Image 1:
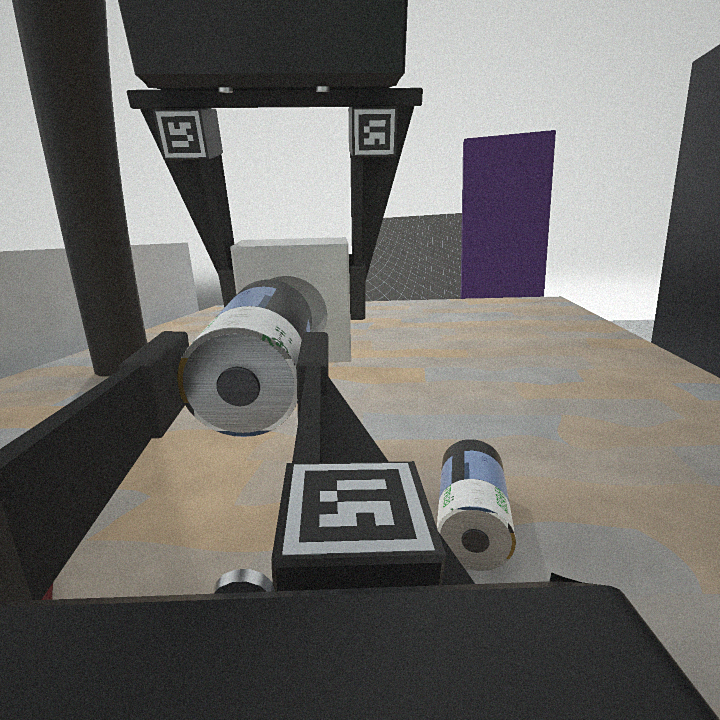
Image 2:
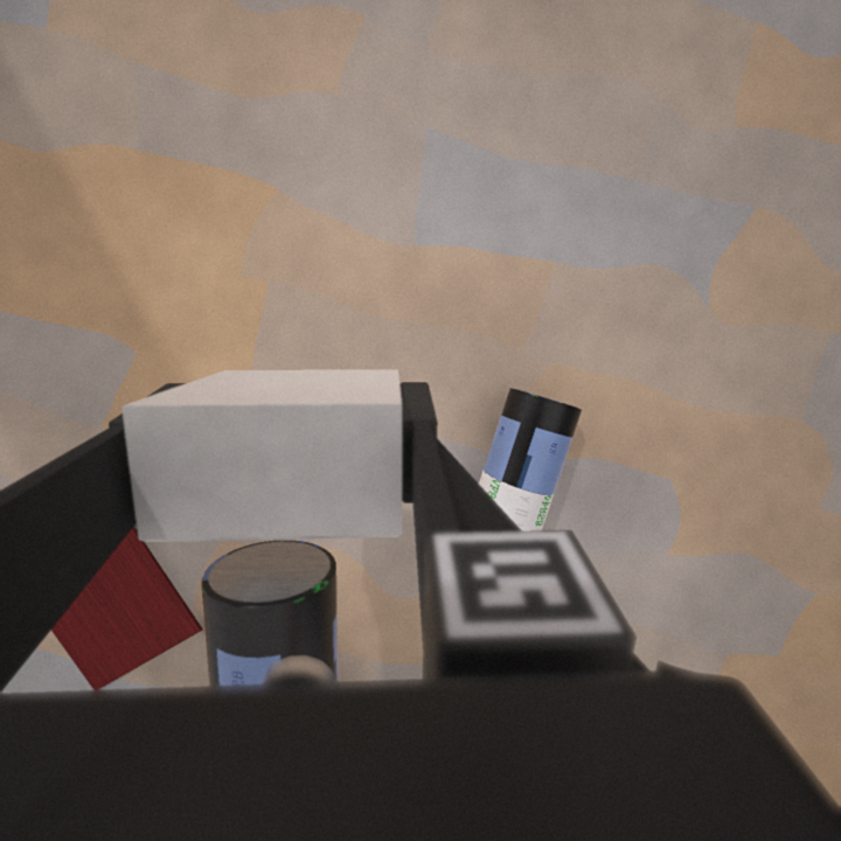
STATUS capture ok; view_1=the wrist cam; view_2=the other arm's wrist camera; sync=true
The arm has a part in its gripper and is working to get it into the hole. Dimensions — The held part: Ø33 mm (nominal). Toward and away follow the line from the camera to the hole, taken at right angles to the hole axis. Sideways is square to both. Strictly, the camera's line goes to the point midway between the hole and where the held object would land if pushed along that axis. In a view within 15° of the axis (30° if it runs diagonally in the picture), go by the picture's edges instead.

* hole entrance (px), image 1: (287, 315)
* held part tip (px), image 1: (271, 319)
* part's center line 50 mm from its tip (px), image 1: (247, 369)
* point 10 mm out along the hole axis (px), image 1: (285, 321)
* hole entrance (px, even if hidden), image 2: (288, 487)
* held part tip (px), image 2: (271, 568)
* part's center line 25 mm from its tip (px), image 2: (275, 653)
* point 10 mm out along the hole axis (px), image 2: (290, 523)
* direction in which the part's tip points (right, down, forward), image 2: [0.02, -0.98, -0.21]
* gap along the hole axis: 20 mm
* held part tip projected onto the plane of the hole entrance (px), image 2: (266, 493)
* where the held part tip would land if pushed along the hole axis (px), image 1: (276, 306)
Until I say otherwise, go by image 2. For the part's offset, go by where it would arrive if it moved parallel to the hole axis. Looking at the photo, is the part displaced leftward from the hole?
Yes
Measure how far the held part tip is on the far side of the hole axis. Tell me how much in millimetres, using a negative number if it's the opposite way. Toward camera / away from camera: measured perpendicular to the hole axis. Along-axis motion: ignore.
-3
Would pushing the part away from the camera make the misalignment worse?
No
